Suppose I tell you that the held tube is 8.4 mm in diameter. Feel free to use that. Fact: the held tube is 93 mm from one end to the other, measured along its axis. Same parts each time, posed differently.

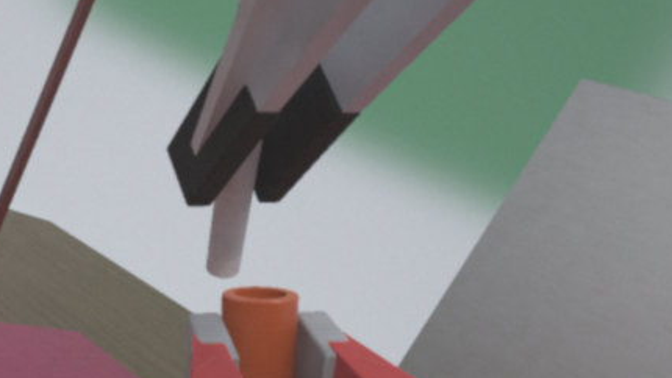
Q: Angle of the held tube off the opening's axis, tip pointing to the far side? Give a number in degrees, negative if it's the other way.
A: +29.7

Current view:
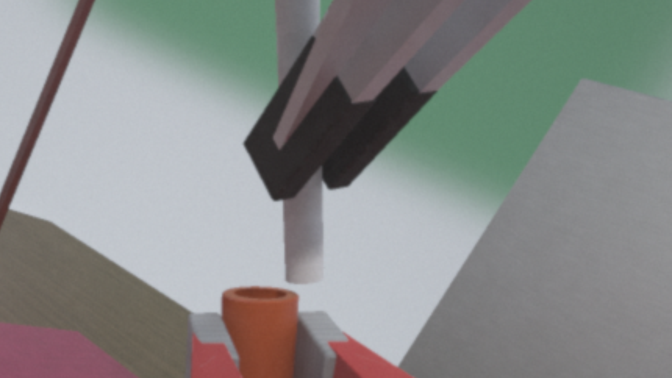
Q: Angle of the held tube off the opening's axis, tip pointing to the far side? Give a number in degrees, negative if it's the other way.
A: +4.1
